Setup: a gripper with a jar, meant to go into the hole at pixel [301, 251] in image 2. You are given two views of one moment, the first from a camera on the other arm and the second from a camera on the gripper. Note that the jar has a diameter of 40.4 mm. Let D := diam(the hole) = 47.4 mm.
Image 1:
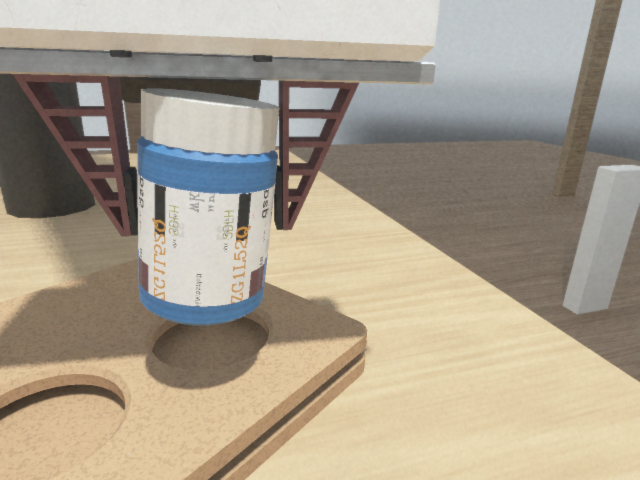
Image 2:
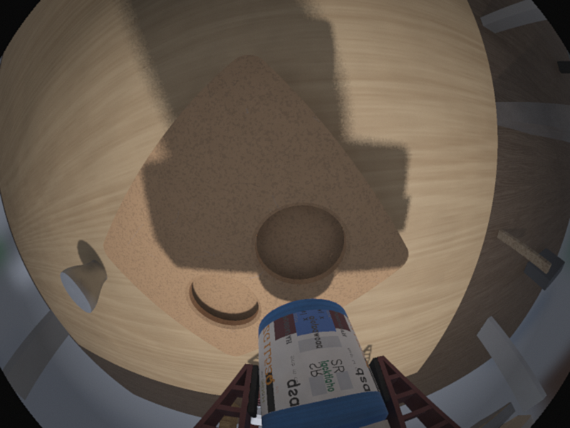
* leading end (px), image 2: x=303, y=325
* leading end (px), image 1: x=203, y=296
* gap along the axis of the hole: 28.2 mm
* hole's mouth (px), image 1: x=211, y=329
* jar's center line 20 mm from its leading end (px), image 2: x=311, y=362
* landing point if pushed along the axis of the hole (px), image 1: x=208, y=365
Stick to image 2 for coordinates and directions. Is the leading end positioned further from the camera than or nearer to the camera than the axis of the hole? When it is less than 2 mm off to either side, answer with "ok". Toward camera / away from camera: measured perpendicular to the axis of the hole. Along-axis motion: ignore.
further
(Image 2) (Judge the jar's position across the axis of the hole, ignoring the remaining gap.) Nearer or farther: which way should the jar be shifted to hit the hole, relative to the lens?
Nearer
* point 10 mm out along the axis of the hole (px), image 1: x=209, y=308
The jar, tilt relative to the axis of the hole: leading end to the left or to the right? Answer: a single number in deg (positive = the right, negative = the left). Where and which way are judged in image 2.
-6
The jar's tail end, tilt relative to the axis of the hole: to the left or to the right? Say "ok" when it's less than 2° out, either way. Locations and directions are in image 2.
right
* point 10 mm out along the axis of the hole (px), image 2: x=302, y=262
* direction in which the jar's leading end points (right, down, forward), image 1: [-0.14, 0.93, 0.35]
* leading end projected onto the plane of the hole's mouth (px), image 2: x=300, y=286
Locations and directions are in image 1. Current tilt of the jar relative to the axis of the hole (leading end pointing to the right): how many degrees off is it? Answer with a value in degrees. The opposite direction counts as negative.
-6
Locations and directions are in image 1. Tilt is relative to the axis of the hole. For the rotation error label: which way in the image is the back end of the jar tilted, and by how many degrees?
Right, 6°
